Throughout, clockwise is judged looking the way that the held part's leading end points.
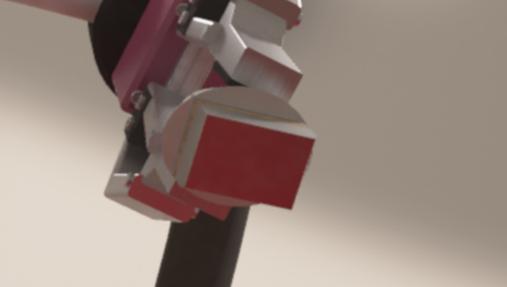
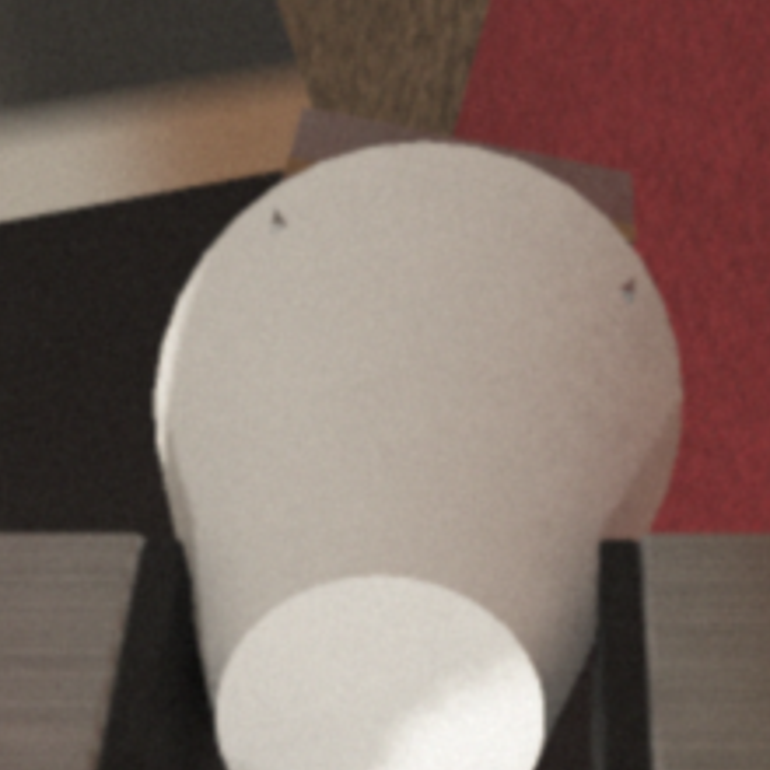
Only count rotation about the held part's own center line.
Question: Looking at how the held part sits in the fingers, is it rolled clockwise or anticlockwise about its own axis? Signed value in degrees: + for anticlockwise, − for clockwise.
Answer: -12
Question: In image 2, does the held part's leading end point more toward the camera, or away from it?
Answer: away
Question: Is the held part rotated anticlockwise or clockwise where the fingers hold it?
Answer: clockwise
